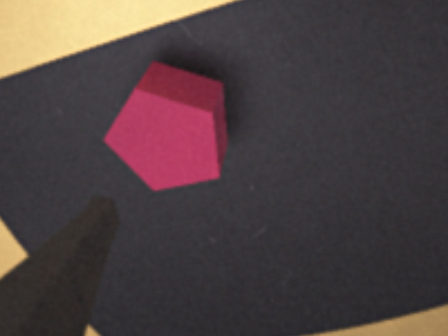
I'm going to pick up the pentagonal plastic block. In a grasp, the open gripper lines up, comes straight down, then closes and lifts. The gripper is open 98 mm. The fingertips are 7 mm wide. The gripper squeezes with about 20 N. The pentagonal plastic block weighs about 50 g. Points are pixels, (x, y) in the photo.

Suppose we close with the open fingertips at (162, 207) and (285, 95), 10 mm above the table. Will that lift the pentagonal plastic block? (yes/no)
no
